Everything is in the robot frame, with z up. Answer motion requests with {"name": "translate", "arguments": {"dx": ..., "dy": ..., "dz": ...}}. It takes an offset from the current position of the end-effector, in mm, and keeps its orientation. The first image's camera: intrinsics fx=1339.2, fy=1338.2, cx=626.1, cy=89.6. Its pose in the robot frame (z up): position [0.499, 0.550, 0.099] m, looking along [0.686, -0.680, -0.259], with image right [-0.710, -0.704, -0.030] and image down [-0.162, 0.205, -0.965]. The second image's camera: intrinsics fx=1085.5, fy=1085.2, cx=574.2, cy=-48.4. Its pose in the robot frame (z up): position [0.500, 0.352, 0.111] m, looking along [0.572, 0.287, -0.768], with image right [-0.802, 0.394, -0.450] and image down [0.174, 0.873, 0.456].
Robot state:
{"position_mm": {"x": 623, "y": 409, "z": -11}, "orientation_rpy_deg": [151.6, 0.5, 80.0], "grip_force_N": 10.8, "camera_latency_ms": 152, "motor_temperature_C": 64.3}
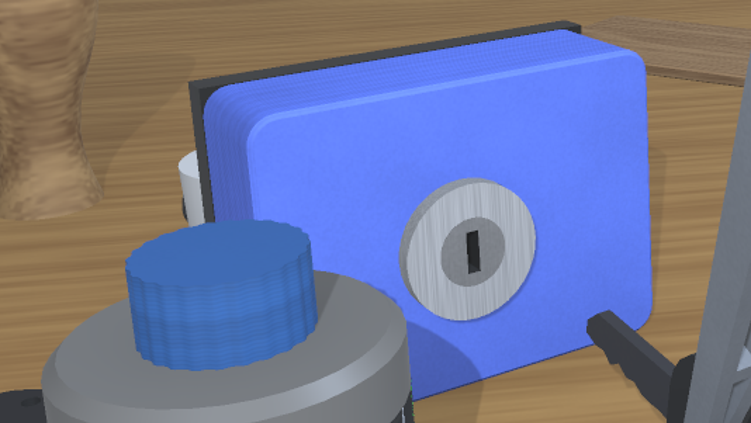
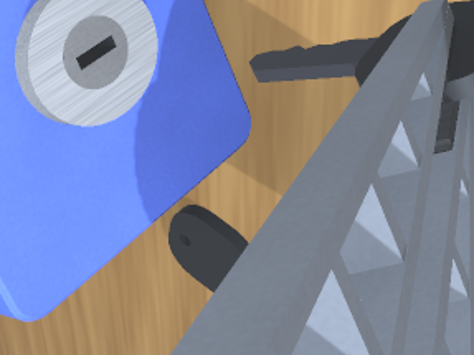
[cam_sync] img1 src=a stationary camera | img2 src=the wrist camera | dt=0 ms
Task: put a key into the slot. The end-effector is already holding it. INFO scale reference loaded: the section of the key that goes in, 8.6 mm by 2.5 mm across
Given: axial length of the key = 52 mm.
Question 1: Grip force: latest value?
10.8 N
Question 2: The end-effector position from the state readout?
{"x": 623, "y": 409, "z": -11}
